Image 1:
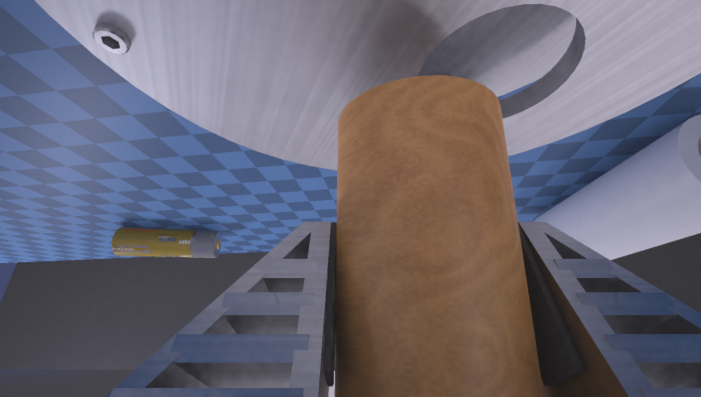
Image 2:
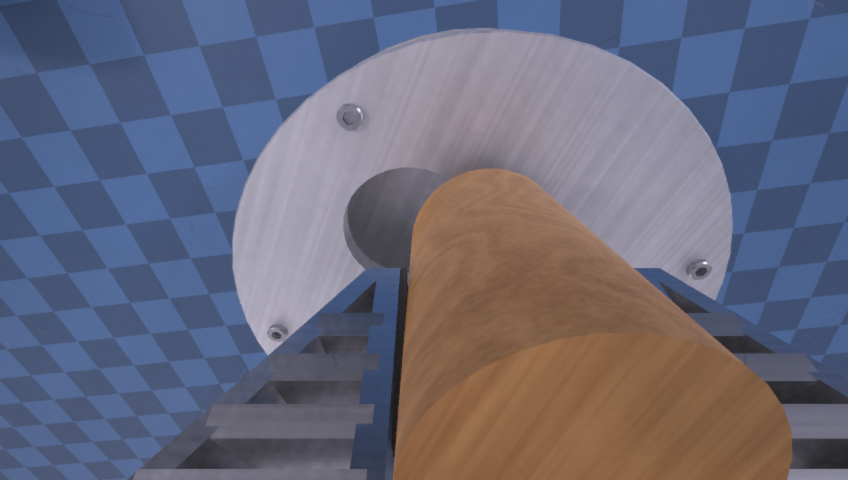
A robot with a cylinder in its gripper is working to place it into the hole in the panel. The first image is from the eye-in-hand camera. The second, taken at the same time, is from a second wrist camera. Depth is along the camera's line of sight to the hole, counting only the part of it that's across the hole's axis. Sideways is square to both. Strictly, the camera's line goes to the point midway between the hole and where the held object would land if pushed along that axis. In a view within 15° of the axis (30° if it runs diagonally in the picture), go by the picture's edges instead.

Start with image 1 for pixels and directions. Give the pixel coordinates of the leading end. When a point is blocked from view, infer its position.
(415, 125)
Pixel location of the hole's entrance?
(493, 77)
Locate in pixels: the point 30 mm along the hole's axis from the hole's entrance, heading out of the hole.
(526, 210)
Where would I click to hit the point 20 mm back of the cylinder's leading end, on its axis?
(421, 221)
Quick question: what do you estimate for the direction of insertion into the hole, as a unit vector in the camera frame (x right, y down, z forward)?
[-0.01, -0.92, 0.40]
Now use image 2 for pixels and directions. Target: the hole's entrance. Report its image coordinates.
(409, 231)
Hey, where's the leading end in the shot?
(486, 242)
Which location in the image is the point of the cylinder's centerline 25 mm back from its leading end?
(510, 304)
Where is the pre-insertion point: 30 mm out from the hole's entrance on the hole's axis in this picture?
(402, 313)
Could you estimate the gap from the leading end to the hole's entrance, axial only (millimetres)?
10 mm
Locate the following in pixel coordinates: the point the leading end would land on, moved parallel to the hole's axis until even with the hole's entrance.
(480, 221)
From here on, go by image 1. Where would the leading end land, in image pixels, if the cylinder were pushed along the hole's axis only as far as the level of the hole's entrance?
(411, 87)
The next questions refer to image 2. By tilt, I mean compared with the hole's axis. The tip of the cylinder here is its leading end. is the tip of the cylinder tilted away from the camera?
yes
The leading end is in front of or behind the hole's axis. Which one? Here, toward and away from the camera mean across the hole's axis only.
in front
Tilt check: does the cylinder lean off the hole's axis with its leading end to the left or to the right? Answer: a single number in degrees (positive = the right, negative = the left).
-1
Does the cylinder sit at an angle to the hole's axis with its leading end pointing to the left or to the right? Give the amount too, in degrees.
left, 1°
